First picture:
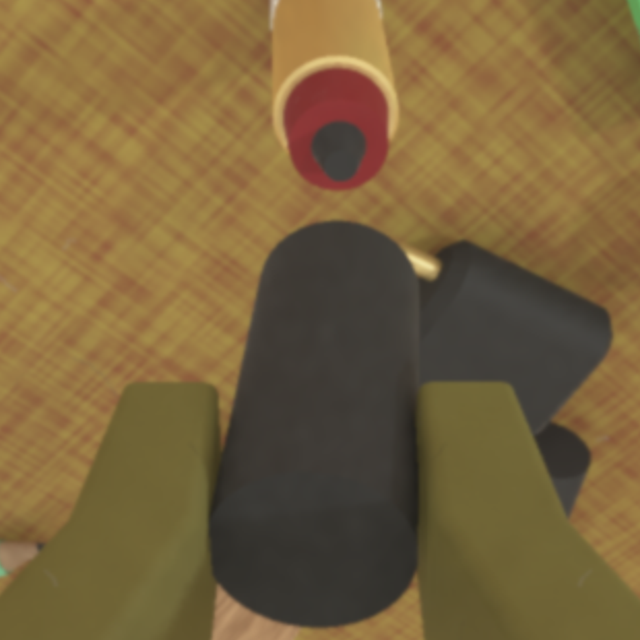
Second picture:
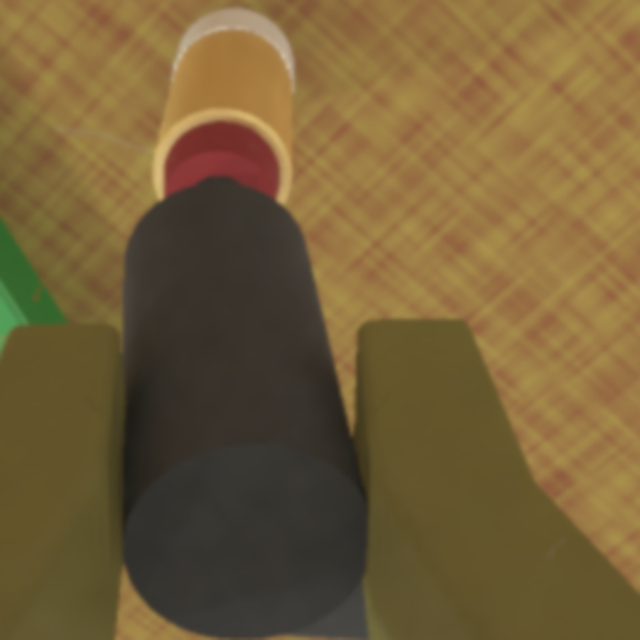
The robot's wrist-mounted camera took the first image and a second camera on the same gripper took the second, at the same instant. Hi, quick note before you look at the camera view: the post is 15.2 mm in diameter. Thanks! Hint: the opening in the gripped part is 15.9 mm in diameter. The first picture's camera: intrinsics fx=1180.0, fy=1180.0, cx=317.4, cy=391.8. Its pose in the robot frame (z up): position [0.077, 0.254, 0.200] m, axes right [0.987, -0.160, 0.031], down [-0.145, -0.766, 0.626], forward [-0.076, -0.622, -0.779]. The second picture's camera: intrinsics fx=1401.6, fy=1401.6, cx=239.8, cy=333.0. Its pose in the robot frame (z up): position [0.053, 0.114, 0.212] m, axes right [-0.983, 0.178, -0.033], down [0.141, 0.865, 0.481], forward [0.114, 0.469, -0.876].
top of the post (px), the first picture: (340, 166)
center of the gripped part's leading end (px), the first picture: (338, 290)
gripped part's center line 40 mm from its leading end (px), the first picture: (314, 514)
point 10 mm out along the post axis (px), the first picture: (344, 204)
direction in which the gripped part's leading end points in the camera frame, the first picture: [0.07, -0.59, 0.80]
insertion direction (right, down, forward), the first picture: [-0.03, -0.63, 0.78]
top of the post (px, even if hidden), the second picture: (216, 222)
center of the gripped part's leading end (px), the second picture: (216, 265)
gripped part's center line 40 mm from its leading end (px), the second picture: (244, 504)
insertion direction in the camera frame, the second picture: [0.03, -0.48, 0.88]
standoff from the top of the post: 21.7 mm
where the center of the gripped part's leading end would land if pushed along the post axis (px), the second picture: (225, 183)
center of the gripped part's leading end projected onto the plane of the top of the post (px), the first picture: (331, 200)
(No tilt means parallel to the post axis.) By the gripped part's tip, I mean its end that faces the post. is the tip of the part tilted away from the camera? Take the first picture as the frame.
yes
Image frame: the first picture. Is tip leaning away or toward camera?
away
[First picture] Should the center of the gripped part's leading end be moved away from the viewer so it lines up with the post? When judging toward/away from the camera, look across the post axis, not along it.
no
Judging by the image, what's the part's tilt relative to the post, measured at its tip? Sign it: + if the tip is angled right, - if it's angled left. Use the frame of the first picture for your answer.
6°
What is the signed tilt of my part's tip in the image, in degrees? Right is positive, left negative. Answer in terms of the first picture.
6°
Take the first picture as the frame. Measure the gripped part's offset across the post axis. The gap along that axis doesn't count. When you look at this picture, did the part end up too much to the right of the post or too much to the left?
left
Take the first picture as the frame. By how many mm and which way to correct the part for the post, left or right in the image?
1.6 mm right
